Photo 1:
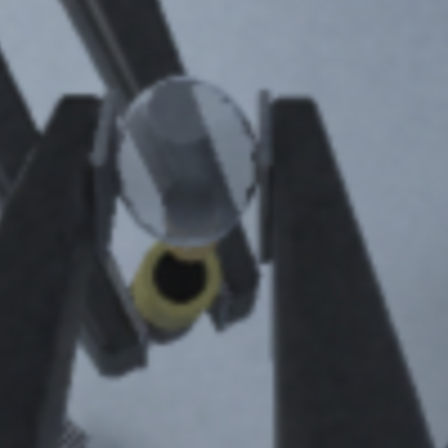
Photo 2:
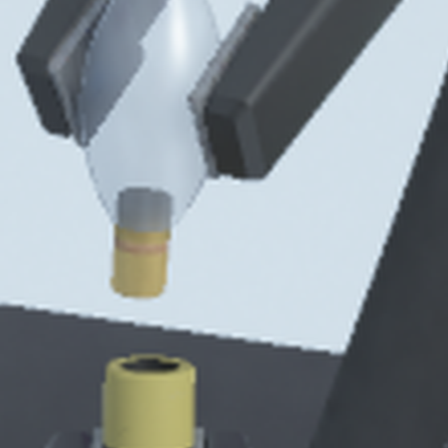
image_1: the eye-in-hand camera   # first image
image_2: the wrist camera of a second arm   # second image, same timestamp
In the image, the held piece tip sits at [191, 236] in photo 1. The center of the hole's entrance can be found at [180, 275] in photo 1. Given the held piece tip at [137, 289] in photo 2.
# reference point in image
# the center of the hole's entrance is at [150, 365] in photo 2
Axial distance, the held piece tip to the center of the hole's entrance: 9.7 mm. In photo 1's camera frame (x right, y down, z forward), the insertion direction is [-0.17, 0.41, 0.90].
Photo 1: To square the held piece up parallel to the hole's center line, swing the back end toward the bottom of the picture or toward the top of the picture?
Down
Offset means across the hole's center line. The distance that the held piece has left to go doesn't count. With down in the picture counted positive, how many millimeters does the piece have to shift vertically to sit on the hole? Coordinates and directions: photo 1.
2.9 mm
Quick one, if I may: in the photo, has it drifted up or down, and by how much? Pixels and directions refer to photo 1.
Up, 2.9 mm
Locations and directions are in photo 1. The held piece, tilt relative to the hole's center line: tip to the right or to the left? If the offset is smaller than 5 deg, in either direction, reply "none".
Right
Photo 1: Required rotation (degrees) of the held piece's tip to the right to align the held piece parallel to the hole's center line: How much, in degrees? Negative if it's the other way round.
-8.9
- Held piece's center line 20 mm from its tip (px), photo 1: [187, 172]
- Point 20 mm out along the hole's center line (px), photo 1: [200, 243]
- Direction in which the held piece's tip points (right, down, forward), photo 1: [-0.02, 0.55, 0.84]
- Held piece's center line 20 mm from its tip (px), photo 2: [151, 122]
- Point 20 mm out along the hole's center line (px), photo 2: [152, 198]
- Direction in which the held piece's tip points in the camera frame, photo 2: [-0.09, 0.94, 0.34]
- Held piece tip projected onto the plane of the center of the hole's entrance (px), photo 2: [136, 370]
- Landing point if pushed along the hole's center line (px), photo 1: [182, 252]
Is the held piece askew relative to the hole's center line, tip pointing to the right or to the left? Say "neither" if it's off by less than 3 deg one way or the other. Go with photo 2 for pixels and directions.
Left
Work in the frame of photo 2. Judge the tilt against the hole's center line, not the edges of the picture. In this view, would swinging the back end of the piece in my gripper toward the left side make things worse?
No
